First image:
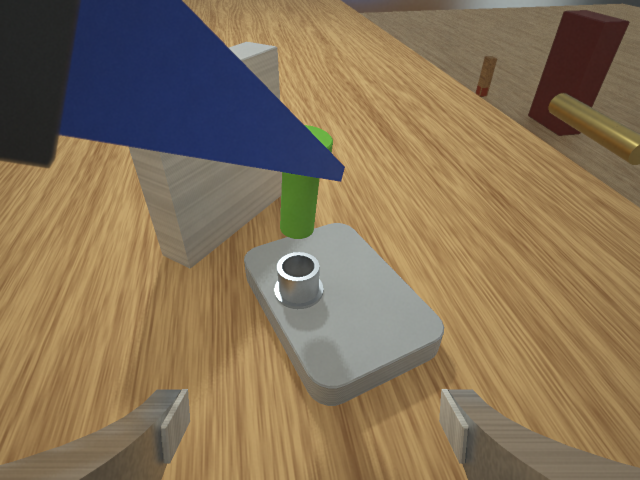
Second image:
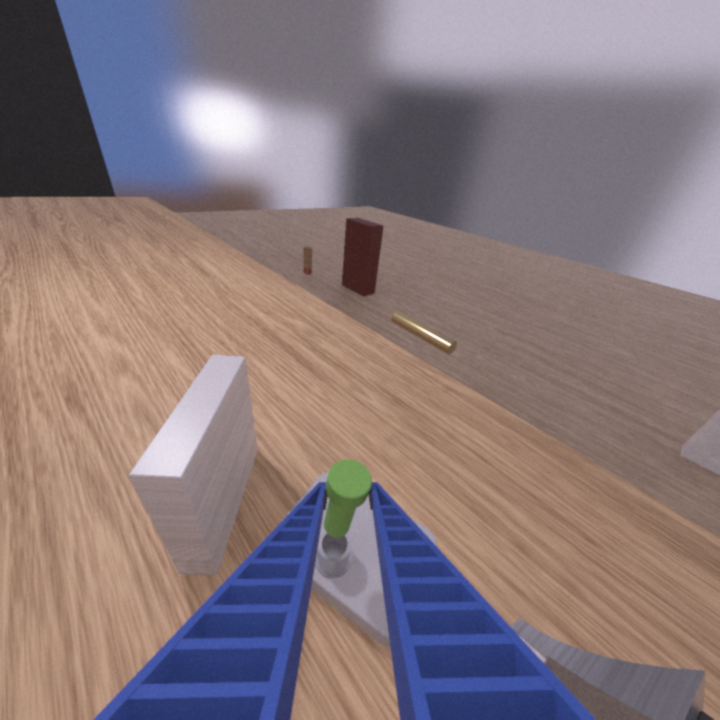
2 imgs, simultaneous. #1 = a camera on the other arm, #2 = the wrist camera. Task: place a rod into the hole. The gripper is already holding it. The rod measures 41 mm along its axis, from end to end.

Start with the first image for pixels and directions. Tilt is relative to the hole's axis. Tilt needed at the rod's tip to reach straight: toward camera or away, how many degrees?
Toward, 3°
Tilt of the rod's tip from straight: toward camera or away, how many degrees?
Away, 3°
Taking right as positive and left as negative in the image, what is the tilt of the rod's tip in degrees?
-5°
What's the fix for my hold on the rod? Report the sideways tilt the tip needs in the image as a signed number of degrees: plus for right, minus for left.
5°
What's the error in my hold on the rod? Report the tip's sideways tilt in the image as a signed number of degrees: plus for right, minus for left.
-5°
